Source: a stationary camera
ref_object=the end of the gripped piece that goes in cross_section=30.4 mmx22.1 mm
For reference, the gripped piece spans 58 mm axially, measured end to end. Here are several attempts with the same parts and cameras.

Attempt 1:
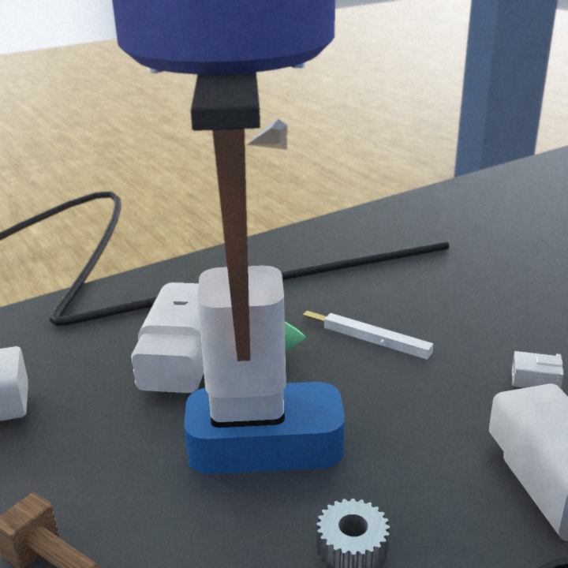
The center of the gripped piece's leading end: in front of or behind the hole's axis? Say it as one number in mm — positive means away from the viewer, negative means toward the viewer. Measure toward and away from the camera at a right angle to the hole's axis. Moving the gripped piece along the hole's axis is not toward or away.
0.0

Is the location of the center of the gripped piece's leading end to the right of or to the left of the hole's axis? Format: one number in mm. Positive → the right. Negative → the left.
0.0

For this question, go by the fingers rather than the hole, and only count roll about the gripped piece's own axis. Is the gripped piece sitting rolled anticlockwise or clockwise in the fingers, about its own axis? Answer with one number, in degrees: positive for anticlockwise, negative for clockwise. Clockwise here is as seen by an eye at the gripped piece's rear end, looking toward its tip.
0
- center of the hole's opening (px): (247, 409)

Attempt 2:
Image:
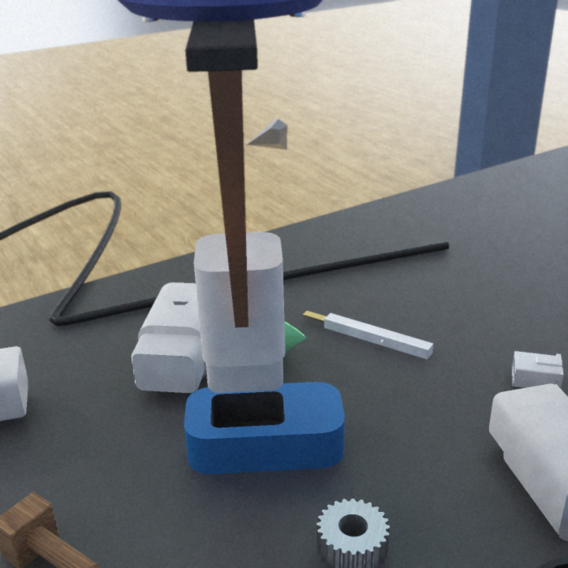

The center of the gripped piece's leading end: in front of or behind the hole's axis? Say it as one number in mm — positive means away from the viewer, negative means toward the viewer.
0.0

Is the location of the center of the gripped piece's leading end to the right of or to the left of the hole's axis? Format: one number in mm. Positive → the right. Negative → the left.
0.0

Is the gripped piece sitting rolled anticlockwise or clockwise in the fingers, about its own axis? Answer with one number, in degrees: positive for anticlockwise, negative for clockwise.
0
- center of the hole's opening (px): (247, 409)

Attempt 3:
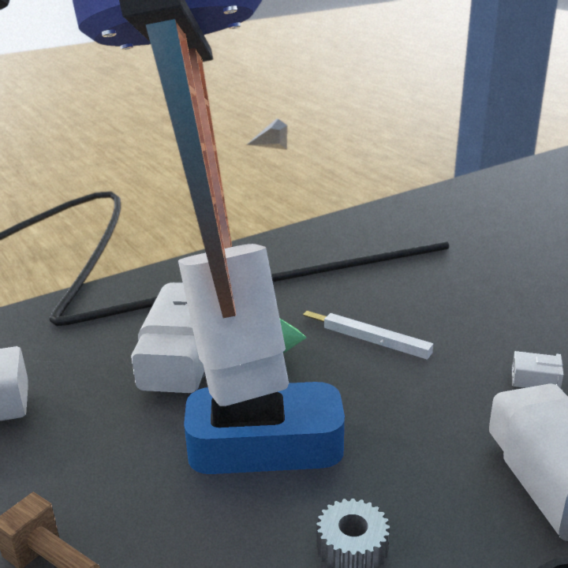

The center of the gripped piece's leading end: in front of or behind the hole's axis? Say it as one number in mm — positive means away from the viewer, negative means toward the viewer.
-4.4

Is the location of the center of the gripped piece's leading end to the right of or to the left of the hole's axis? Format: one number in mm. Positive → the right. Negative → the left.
+1.1

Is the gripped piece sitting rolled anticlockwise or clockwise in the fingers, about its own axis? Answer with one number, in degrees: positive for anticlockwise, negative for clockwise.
+16
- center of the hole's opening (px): (247, 409)

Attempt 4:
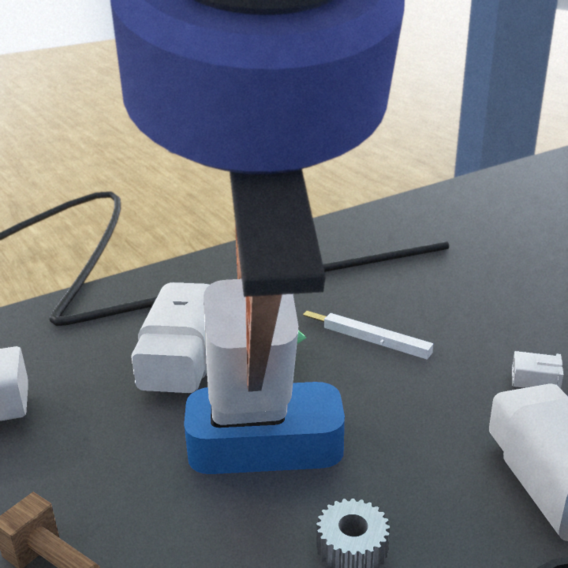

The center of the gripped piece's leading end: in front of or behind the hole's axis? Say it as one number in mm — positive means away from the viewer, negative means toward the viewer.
-4.5

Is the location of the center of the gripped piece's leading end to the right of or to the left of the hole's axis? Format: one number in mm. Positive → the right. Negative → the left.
+0.4

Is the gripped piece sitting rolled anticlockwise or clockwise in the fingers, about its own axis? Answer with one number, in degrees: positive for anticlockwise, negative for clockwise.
0
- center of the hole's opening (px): (247, 409)

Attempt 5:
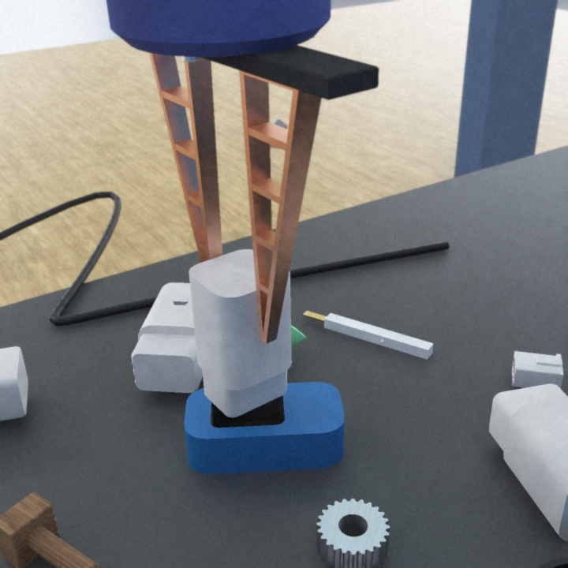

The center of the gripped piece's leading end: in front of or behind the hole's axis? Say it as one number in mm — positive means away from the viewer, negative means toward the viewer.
+0.1

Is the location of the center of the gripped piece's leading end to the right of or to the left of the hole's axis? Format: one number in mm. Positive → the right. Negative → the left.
-0.2

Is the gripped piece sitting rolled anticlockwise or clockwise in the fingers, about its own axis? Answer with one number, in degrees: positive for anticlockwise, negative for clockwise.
0
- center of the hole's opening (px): (247, 409)

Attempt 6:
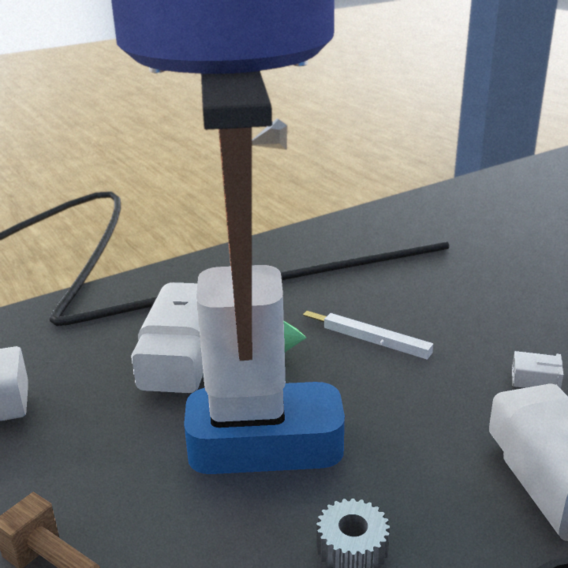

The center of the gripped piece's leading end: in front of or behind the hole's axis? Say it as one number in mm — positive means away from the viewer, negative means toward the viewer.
-0.1

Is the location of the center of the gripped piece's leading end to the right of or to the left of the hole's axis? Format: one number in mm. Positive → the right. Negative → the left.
-0.2

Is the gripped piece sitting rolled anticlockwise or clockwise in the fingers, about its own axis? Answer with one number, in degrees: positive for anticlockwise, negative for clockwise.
-3
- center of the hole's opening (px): (247, 409)

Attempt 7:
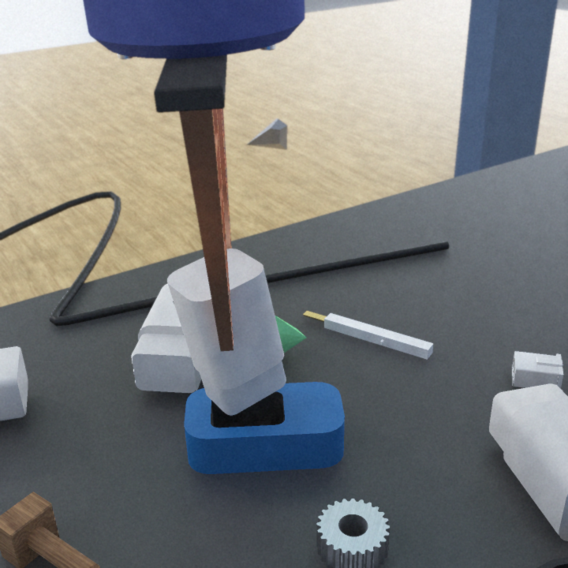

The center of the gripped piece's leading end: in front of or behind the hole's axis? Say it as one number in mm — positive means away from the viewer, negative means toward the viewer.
+4.2

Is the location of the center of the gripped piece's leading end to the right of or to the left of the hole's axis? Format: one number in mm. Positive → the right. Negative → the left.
+0.2

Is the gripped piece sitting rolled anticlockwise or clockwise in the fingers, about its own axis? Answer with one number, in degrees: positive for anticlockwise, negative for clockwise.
+30
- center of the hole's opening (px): (247, 409)

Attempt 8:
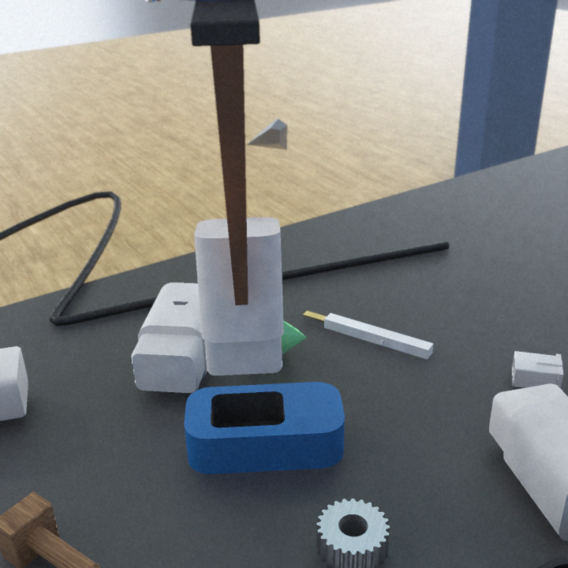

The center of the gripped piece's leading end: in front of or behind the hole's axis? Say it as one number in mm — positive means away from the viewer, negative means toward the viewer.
+2.3

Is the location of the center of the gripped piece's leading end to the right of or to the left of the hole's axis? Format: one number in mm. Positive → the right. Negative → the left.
0.0

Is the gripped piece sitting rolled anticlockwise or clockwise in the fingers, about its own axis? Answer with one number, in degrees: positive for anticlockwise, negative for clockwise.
-1
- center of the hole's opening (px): (247, 409)
